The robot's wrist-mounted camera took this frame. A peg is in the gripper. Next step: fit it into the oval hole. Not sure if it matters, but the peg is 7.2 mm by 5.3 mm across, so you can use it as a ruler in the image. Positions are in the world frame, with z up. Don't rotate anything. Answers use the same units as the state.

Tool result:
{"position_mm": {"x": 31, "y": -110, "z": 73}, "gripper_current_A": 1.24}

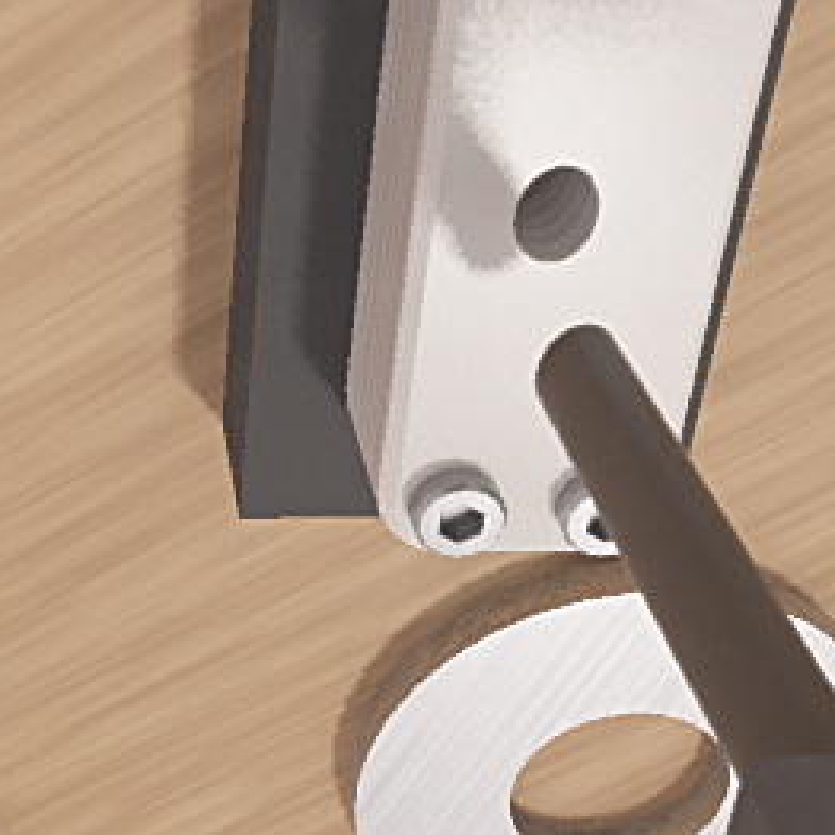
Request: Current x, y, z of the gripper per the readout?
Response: {"x": 31, "y": -110, "z": 73}
